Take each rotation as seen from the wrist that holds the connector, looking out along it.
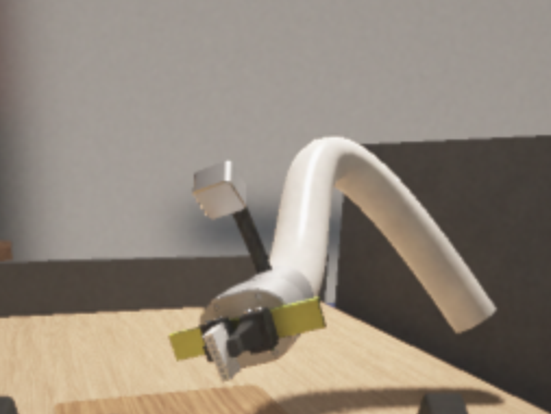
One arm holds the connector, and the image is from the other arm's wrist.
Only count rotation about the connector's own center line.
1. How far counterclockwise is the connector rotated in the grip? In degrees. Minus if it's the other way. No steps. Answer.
-5
